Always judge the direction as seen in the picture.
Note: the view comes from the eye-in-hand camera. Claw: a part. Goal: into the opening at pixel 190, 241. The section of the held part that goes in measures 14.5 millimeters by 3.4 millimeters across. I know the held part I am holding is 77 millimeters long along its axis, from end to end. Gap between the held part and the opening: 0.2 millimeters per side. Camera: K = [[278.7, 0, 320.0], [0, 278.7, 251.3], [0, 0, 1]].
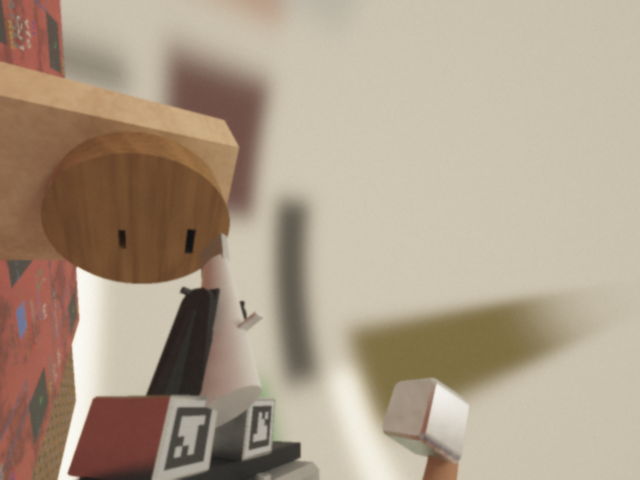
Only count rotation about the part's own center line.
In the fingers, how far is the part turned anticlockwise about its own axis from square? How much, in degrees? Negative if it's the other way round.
10
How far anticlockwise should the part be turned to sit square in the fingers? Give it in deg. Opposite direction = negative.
-10
